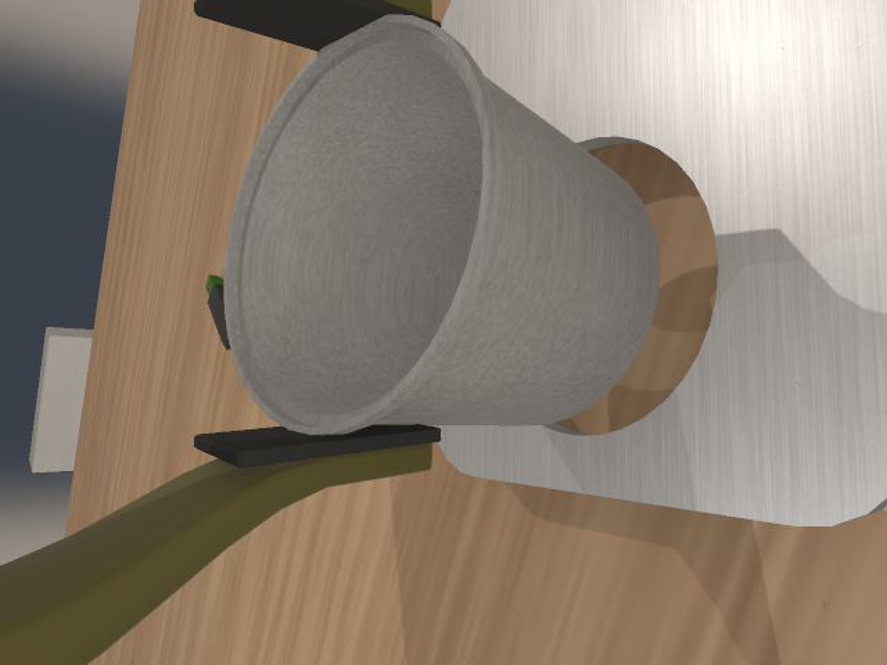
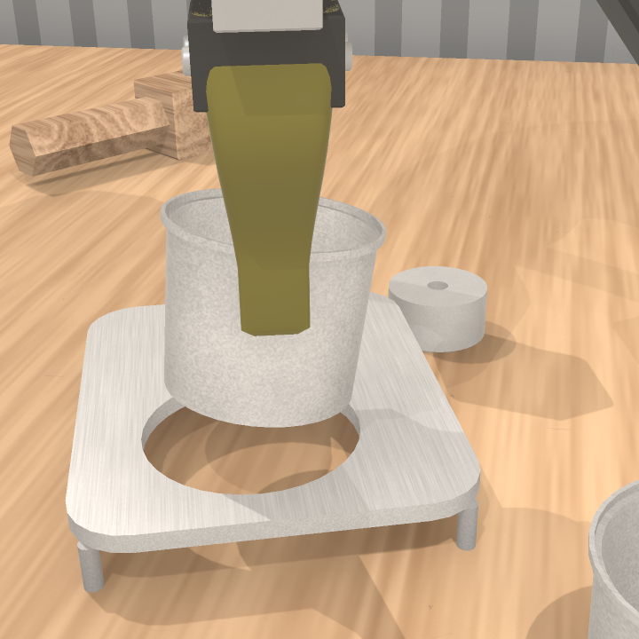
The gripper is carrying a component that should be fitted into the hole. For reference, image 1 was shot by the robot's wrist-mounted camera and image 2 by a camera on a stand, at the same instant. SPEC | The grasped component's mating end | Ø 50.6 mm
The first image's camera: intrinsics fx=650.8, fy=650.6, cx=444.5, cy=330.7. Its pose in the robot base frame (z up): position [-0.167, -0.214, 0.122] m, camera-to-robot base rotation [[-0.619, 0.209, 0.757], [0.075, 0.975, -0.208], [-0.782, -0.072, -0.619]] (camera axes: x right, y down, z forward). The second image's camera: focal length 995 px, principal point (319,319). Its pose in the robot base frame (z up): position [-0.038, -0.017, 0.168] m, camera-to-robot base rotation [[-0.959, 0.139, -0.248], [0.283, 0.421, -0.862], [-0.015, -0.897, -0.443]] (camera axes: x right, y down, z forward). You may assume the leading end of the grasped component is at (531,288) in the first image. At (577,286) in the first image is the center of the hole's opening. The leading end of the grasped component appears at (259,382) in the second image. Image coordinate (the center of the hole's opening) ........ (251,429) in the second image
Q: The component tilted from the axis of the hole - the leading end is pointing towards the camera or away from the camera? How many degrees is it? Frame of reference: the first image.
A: 7° away
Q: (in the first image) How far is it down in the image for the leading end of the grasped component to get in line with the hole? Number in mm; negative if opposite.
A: -2.0
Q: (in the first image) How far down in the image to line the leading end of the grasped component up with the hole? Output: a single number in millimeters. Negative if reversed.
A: -2.0
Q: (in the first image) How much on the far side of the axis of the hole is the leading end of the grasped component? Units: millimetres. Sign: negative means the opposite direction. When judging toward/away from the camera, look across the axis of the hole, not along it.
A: -3.1
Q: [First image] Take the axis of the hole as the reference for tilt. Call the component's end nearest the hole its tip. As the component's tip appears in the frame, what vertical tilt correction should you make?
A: Tip tilted up
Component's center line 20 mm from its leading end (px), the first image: (458,265)
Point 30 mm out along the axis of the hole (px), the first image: (465,266)
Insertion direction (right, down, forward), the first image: [0.78, 0.07, 0.62]
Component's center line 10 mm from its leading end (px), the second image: (262,348)
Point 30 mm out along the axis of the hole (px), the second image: (246,333)
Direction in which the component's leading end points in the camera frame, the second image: [-0.11, 0.93, 0.36]
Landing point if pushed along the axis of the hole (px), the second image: (261,433)
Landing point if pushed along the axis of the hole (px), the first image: (587,297)
